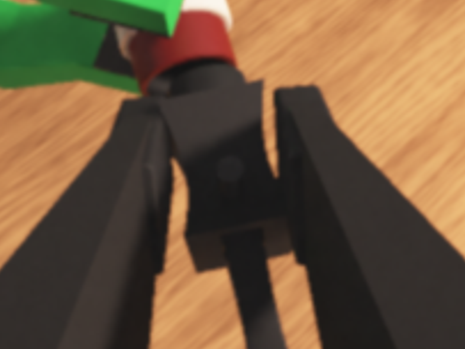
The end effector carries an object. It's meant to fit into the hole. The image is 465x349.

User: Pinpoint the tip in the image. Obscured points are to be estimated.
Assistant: (205, 82)
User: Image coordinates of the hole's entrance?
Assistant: (189, 79)
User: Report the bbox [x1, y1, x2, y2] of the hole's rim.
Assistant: [146, 57, 230, 100]
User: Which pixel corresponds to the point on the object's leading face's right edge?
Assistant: (242, 74)
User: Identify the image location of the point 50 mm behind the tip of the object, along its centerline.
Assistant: (260, 325)
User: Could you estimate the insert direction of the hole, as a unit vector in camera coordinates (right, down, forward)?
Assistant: [-0.26, -0.89, 0.37]
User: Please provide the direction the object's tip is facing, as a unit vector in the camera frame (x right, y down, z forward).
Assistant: [-0.19, -0.90, 0.38]
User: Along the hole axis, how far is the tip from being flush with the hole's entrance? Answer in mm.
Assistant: 2 mm
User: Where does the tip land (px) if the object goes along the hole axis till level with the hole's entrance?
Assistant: (203, 74)
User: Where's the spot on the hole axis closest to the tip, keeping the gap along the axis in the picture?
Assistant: (191, 87)
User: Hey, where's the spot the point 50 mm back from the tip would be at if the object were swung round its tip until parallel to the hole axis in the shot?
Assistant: (278, 322)
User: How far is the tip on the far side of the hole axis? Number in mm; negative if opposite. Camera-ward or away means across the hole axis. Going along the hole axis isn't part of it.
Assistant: 0
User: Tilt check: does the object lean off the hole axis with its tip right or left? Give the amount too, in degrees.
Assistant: Right, 3.9°
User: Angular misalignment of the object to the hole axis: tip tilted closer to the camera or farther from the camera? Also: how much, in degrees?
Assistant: Farther, 1.3°
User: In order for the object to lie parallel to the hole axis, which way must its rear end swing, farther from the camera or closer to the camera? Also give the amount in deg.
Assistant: Farther, 1.3°
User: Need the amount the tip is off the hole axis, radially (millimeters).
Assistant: 3 mm
